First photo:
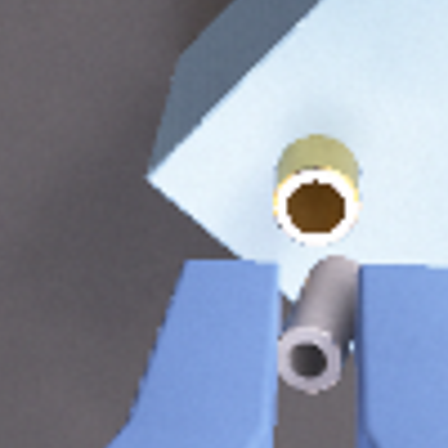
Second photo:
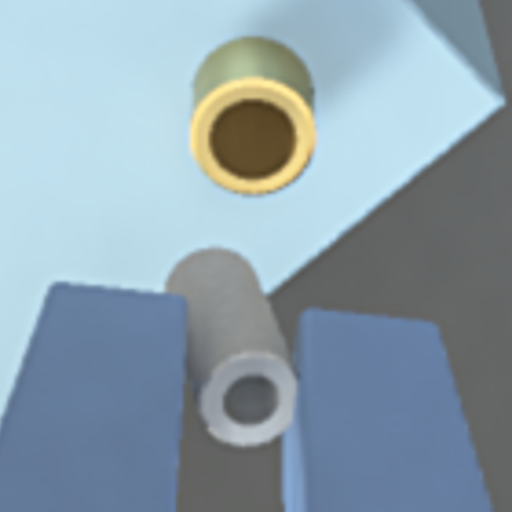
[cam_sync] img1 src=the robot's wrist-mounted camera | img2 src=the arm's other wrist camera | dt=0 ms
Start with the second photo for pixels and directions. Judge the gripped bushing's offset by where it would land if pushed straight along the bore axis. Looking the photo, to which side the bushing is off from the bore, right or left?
Left
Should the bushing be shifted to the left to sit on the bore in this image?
No
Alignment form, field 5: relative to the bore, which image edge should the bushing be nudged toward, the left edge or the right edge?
Right edge
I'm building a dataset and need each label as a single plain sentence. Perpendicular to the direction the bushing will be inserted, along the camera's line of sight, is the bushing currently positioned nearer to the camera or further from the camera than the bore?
It is positioned further from the camera.
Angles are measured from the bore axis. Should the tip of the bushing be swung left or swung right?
It should be swung right.
